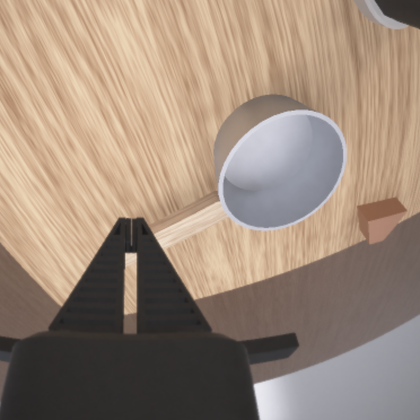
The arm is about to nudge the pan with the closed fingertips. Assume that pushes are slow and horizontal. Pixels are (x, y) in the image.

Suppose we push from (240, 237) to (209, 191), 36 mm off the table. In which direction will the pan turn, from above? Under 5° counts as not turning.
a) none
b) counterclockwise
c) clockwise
c
